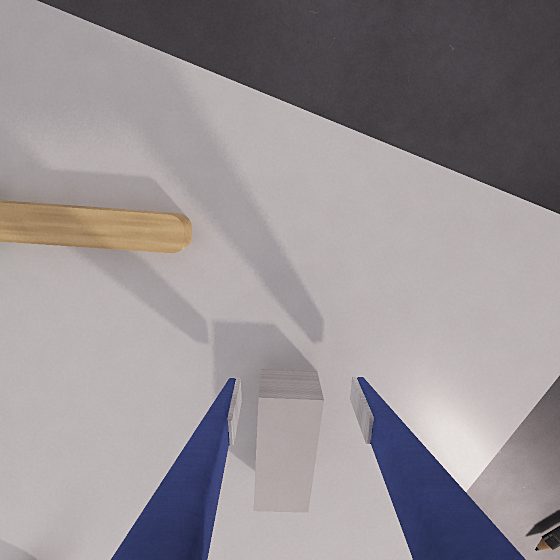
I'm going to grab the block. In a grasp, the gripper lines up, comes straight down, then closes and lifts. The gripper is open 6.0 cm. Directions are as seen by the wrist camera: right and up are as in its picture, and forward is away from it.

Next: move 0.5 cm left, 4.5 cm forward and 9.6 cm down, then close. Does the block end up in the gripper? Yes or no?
No

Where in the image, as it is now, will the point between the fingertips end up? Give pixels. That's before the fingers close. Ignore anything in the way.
[285, 495]
